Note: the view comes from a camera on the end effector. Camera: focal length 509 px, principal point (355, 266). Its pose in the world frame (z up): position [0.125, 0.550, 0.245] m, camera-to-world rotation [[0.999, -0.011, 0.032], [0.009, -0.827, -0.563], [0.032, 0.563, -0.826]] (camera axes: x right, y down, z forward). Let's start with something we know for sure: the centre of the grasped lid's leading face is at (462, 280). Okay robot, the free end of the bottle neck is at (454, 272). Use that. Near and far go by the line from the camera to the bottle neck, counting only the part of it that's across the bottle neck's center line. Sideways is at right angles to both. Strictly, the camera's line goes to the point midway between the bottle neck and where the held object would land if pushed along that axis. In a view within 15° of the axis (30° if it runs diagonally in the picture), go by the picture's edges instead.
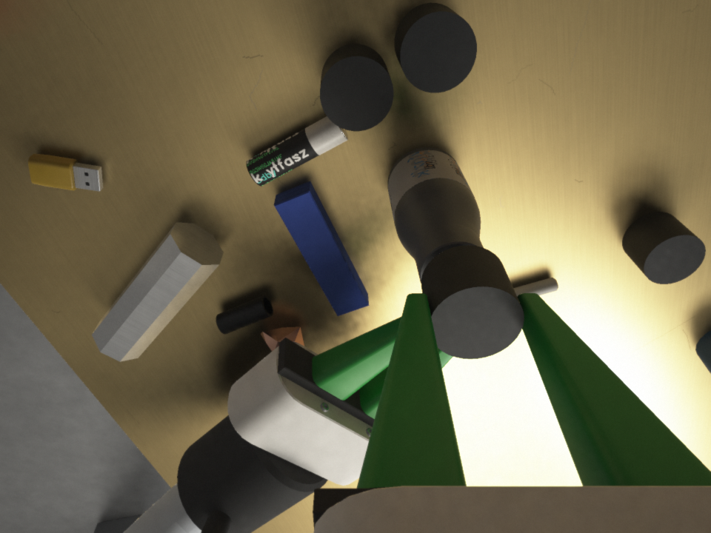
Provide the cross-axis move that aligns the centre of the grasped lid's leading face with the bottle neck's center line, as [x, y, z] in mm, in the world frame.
[-1.0, -2.5, 0.0]
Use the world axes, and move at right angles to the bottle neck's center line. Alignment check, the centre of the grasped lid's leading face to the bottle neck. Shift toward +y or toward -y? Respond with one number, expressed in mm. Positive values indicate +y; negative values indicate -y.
-3
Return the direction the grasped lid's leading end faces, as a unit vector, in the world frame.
[0.03, -0.01, -1.00]
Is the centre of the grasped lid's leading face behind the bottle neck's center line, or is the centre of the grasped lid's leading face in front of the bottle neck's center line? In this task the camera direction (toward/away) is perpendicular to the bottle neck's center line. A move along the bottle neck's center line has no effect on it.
in front
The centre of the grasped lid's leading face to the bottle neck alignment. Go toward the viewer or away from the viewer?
away
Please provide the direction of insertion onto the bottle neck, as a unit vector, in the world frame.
[0.00, 0.00, -1.00]
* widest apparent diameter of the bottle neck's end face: 69 px
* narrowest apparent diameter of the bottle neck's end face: 54 px
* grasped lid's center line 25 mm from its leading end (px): (475, 323)
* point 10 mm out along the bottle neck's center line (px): (459, 287)
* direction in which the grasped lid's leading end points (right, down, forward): [0.00, -0.55, 0.83]
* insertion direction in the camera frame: [-0.03, -0.56, 0.83]
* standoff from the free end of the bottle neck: 9 mm
